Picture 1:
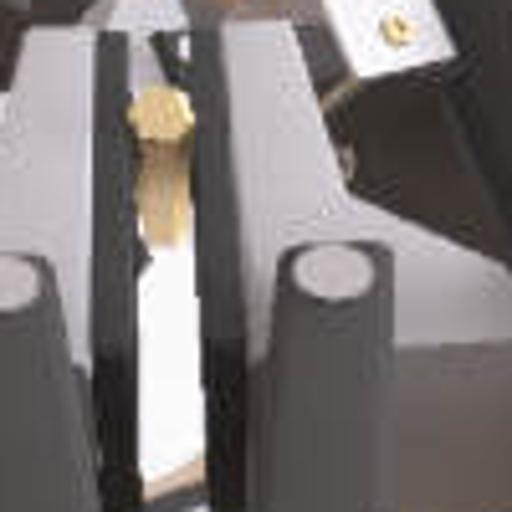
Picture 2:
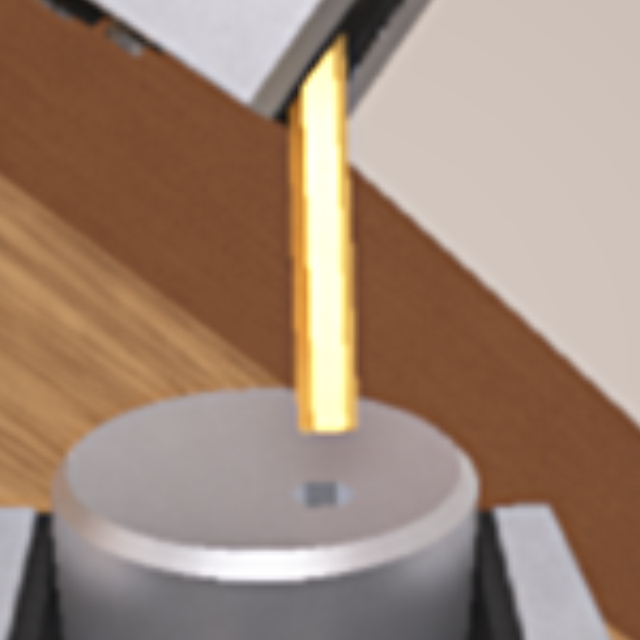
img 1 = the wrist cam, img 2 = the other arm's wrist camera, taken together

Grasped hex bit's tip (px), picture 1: [164, 228]
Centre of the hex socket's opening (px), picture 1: [128, 254]
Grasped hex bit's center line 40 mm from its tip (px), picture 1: [161, 133]
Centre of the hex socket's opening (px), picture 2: [323, 493]
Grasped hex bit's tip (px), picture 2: [327, 431]
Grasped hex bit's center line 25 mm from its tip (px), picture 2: [317, 107]
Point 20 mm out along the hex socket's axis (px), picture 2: [325, 248]
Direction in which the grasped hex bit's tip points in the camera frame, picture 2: [0.03, 1.00, -0.02]
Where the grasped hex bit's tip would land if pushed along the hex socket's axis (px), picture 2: [326, 503]
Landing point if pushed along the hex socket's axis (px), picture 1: [143, 248]
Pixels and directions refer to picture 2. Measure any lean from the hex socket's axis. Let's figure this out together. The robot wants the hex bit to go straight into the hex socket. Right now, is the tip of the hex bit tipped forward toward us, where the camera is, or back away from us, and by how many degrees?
Forward toward us, 22 degrees.
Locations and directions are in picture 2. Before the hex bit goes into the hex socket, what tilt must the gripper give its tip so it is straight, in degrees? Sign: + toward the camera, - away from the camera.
-22°
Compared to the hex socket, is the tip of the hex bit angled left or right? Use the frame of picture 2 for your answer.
Right.
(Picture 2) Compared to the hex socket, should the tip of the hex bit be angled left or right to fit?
Left.
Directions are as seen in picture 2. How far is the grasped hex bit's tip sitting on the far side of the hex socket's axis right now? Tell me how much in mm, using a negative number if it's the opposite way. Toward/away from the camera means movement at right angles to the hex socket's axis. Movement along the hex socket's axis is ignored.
-1.7
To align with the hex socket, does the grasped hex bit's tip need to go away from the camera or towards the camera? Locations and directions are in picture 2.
Away
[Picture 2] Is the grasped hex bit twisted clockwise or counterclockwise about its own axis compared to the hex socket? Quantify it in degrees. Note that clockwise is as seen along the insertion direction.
Hard to tell from this view: probably between 22° clockwise and 6° counterclockwise. I'd look again from closer, or from another side.
